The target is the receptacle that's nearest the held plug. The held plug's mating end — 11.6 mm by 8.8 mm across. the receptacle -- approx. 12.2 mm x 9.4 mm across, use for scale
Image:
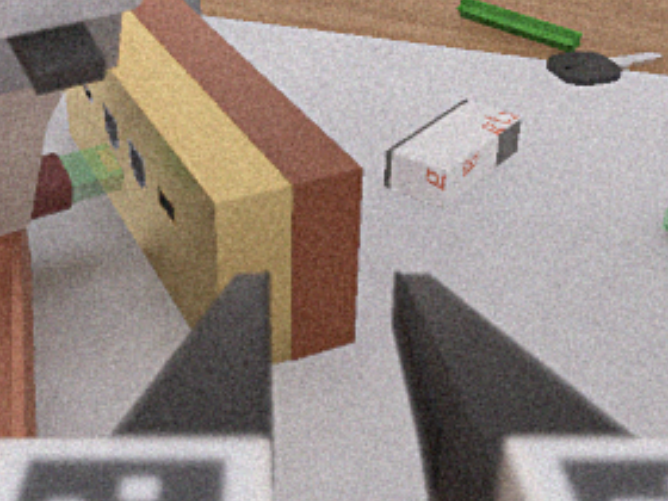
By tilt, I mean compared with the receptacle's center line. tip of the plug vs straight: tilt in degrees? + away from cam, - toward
+5°
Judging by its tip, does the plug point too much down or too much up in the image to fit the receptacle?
up
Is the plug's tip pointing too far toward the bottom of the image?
No
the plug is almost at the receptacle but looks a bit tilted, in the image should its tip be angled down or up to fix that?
its tip should be angled down.
